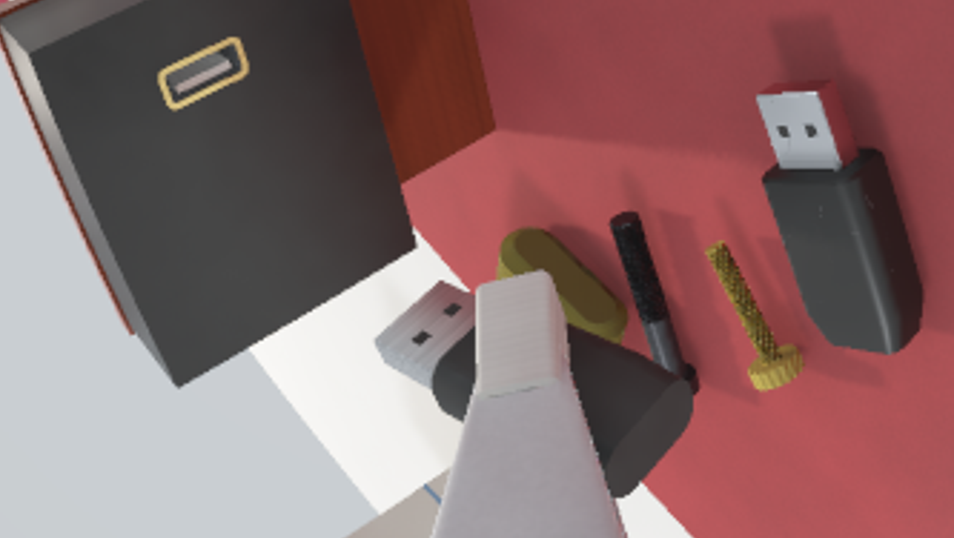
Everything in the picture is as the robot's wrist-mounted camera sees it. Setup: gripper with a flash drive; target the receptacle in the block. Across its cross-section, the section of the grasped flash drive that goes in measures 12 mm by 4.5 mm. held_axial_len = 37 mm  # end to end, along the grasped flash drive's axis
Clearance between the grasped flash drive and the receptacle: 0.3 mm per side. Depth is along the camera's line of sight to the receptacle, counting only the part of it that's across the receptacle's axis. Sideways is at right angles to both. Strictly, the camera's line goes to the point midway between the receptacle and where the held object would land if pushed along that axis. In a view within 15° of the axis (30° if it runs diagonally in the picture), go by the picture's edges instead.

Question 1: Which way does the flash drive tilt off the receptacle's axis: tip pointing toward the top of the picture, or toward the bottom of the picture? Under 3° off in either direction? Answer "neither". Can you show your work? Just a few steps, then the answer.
Tip at [412, 321]
30 mm back along its center line: [597, 413]
If it were straight, that would be at [574, 443]
The difference has a component of 37.1 px toward the top of the picture
At about 9.58 px/mm, that's 37.1 / 9.58 = 3.9 mm
Its tail end leans asin(3.9 / 30) = 7° that way, so its tip points toward the bottom of the picture
Answer: down

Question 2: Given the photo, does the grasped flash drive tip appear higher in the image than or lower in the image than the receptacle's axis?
lower

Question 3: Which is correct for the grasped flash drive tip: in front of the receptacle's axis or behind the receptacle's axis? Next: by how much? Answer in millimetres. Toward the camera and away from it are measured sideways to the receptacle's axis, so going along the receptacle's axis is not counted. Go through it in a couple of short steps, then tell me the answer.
Tip at [412, 321], receptacle at [204, 73]
Gap along the axis ≈ 52.0 mm
Pushed straight in, it lands at [234, 178]
Its miss has a component of 87.2 px away from the viewer
Scale that way ≈ 5.48 px/mm
Offset = 87.2 / 5.48 = 15.9 mm
Answer: behind, 15.9 mm

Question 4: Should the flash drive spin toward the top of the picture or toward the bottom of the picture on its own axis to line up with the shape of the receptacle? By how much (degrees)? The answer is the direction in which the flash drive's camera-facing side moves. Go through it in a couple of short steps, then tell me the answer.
Across its tip, its midline runs from [377, 352] to [445, 291]
Matched to the receptacle, that would run from [376, 348] to [447, 294]
So it's rolled about 6° toward the bottom of the picture
Answer: up, 6°

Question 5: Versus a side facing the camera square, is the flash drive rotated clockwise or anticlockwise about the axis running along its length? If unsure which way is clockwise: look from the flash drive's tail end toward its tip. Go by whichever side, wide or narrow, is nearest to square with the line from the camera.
clockwise

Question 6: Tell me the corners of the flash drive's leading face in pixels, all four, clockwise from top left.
[371, 339], [440, 278], [451, 303], [384, 364]

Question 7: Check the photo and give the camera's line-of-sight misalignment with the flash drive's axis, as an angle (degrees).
46°

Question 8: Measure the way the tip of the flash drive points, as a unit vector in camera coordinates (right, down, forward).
[-0.68, -0.15, 0.72]
